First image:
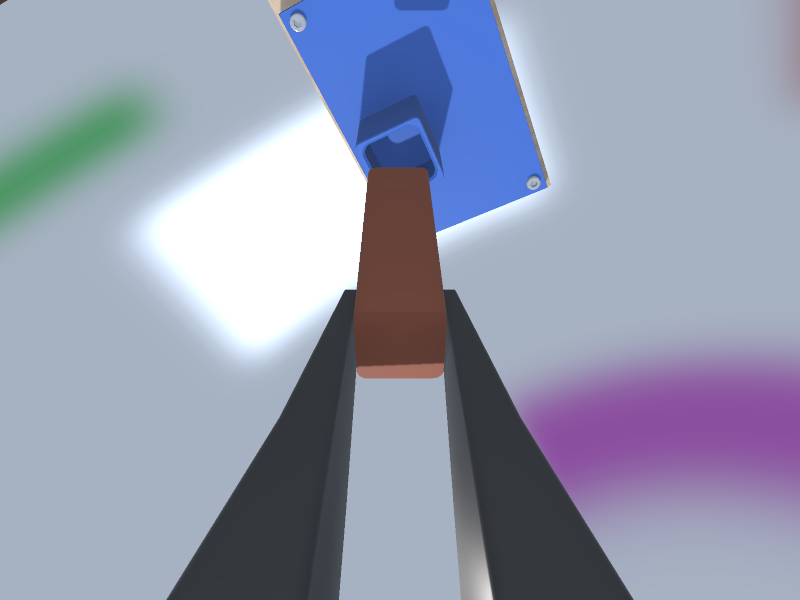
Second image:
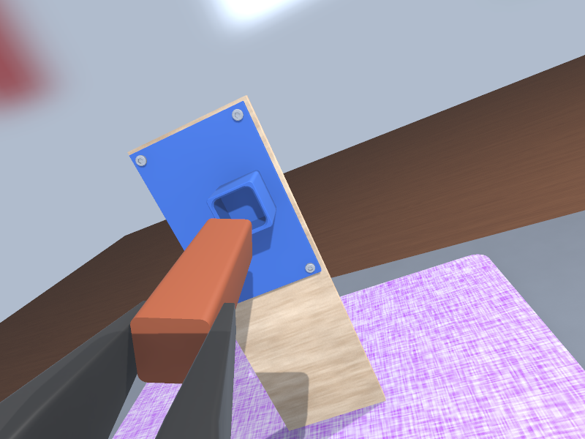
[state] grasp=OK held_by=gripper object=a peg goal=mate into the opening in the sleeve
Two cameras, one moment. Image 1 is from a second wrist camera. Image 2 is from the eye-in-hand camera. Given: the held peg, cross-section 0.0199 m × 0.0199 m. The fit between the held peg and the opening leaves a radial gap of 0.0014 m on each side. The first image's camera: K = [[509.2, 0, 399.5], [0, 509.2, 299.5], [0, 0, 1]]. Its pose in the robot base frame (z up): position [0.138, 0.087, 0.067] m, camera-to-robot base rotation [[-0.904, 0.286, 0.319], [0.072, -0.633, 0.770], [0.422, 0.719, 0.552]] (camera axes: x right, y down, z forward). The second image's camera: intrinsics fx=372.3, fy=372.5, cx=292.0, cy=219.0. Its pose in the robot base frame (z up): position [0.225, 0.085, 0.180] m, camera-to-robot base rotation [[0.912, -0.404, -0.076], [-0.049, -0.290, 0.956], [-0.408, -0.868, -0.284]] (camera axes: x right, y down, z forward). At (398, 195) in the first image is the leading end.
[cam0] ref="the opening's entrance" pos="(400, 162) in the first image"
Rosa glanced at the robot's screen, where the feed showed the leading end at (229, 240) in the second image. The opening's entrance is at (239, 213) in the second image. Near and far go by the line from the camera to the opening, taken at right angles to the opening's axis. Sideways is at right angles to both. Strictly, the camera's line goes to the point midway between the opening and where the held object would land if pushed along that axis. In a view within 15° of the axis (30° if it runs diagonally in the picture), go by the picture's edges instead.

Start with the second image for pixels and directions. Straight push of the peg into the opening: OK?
Not yet. Twist the peg 25° counterclockwise, as seen from its rear end. Shift the peg 2 mm left and 1 mm closer to the camera. Then slide it straight in.
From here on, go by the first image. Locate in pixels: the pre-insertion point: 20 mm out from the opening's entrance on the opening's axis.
(401, 183)
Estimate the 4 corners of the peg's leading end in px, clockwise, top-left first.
(367, 167), (428, 167), (426, 221), (369, 221)
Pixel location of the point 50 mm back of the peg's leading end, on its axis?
(399, 280)
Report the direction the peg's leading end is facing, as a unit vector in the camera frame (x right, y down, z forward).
[-0.01, -0.61, 0.80]
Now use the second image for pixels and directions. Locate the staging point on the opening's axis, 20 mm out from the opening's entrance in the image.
(232, 226)
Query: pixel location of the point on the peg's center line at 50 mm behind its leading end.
(199, 299)
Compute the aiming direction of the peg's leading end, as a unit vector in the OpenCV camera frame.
[0.03, -0.32, 0.95]
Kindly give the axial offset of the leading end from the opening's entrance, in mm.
33 mm
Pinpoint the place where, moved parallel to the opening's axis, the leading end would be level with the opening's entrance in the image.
(241, 216)
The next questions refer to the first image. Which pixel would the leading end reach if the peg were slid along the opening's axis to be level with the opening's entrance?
(397, 157)
